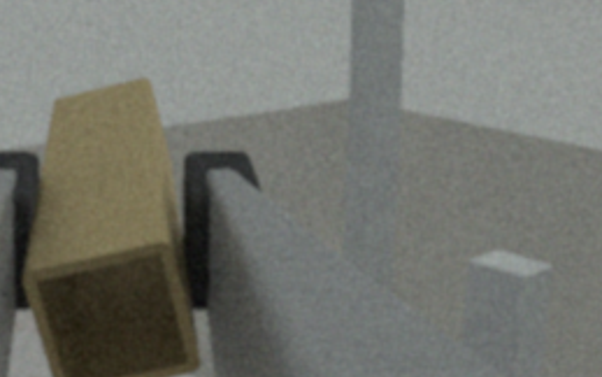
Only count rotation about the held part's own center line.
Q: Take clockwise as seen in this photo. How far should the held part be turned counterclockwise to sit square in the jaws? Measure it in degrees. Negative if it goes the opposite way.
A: -13.9

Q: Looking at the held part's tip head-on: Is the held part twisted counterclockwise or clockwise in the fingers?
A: Clockwise

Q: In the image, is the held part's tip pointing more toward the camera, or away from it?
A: Away

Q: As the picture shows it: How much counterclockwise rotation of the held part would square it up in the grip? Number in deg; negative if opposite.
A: -13.9
